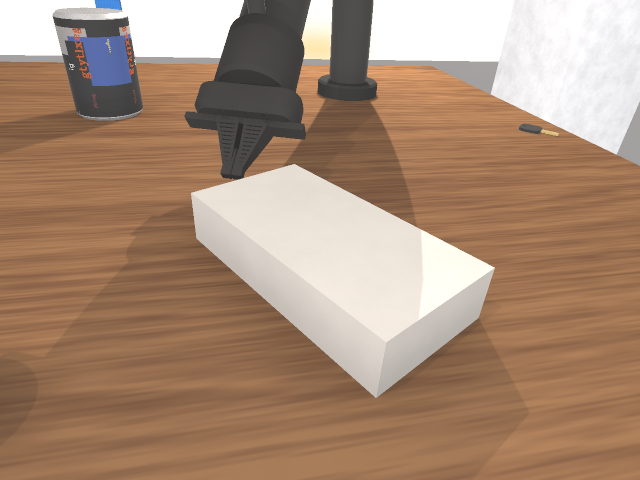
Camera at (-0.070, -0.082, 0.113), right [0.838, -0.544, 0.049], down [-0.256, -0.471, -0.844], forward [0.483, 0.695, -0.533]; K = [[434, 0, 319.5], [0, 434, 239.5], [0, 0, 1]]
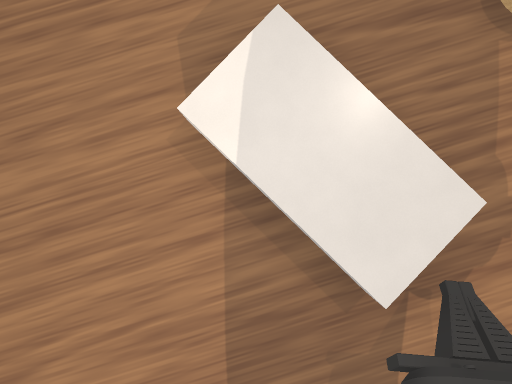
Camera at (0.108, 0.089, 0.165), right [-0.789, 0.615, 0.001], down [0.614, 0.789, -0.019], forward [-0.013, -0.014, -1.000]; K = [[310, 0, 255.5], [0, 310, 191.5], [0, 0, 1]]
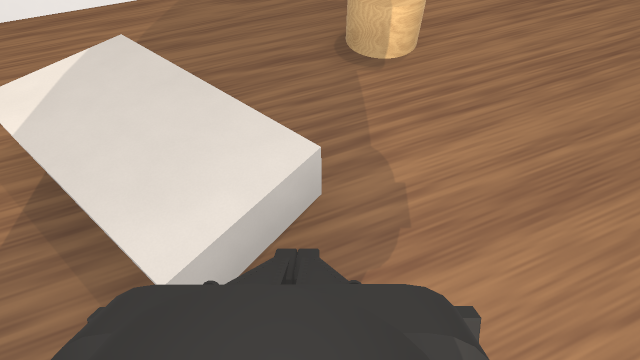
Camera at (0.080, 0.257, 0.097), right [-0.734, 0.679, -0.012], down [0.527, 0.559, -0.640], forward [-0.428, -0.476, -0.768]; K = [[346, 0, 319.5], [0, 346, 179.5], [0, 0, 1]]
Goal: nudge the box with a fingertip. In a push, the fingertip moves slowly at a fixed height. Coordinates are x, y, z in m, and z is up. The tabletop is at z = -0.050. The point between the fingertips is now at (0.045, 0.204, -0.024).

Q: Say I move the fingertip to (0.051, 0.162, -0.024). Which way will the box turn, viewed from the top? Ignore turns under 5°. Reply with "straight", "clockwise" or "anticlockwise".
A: straight

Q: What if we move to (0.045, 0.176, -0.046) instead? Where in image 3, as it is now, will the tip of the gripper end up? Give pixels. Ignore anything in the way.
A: (261, 238)
